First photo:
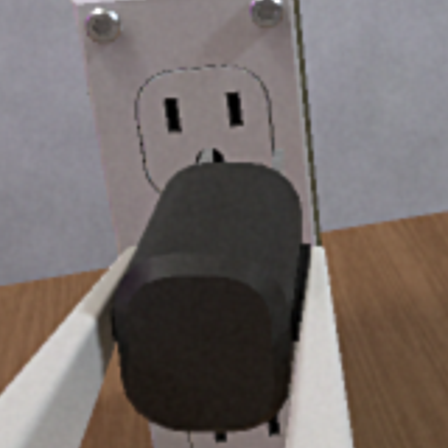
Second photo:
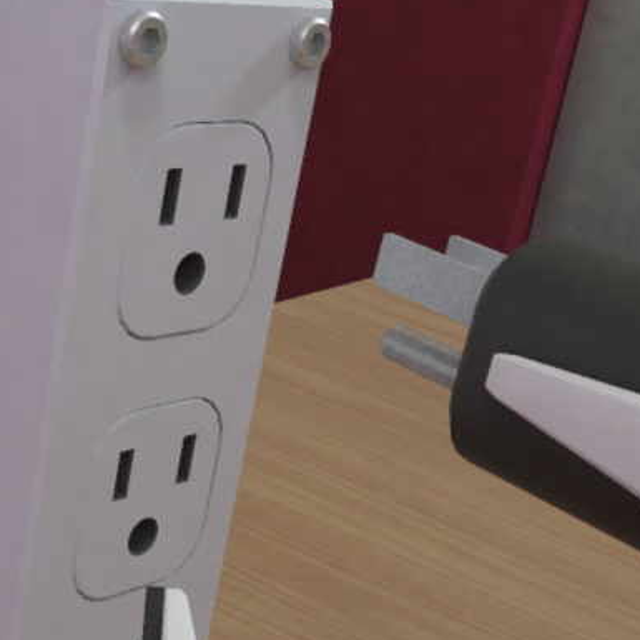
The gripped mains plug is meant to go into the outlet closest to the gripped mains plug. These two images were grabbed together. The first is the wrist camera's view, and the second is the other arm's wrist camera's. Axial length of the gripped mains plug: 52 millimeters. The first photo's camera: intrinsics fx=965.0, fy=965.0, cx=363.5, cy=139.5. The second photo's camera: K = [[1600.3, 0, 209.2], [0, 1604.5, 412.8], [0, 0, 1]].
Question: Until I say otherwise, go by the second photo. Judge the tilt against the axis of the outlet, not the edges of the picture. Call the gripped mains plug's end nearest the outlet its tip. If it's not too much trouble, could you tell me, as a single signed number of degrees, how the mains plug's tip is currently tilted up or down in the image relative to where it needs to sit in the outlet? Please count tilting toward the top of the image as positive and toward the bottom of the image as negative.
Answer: +2°
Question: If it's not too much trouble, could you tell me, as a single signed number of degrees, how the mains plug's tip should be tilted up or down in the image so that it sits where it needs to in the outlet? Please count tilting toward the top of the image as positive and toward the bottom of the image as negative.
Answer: -2°
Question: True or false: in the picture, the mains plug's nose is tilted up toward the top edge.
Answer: True
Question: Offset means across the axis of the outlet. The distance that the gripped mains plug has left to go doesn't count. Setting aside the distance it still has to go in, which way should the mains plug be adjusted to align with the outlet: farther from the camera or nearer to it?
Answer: Nearer
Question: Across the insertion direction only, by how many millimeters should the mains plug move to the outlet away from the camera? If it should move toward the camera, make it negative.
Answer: -8 mm
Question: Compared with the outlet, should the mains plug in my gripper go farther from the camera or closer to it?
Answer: It should go closer to the camera.
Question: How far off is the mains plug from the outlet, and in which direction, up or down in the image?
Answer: 2 mm up
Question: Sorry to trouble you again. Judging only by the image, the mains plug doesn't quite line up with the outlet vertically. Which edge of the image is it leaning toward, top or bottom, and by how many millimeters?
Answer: Top, 2 mm
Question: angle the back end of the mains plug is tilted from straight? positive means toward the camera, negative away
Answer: +6°
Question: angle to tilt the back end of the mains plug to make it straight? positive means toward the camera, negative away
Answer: -6°
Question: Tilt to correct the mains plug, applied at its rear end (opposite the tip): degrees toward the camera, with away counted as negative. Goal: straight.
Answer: -6°
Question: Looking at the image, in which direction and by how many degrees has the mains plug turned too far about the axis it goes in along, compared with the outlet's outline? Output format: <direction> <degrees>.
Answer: clockwise 4
